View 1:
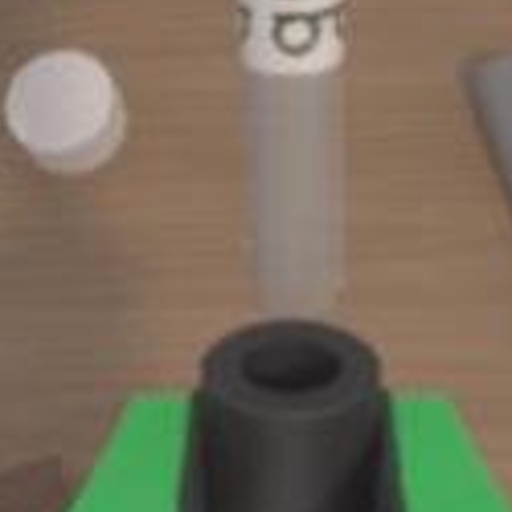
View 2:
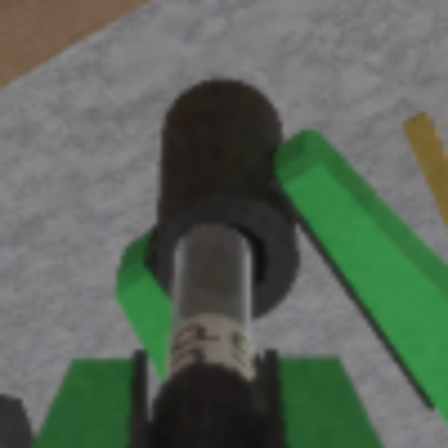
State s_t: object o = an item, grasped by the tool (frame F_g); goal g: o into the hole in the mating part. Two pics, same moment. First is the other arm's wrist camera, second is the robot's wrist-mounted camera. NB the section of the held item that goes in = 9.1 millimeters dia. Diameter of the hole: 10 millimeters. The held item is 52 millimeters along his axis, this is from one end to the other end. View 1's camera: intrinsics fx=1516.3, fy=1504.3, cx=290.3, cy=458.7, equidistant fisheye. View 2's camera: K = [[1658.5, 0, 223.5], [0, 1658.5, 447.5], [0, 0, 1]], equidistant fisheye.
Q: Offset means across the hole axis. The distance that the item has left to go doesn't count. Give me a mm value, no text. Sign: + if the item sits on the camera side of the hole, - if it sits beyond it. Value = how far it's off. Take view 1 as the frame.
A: -3.9

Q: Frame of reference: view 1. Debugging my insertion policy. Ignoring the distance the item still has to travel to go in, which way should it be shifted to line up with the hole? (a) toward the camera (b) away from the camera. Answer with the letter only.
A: a

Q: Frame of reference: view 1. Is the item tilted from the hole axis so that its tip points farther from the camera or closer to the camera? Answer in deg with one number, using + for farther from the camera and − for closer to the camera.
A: -1

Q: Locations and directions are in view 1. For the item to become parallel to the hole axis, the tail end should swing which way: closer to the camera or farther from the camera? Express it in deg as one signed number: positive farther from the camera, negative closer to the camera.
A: -1

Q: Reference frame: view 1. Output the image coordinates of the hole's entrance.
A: (290, 363)

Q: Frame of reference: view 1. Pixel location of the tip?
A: (295, 296)

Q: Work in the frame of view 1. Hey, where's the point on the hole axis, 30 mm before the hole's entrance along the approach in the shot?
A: (290, 84)

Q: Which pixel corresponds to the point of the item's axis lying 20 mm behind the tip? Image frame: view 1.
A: (292, 111)

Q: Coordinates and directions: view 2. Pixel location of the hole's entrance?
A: (227, 262)

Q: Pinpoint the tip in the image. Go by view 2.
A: (212, 254)

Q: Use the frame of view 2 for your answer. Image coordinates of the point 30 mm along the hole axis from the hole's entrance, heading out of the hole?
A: (231, 376)

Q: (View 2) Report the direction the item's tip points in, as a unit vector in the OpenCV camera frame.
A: [0.01, -0.51, 0.86]

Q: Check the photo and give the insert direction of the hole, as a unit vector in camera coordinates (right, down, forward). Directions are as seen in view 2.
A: [-0.01, -0.51, 0.86]

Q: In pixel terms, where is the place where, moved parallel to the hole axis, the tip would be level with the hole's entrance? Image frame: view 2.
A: (212, 236)

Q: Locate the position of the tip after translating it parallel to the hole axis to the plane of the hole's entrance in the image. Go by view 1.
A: (295, 343)
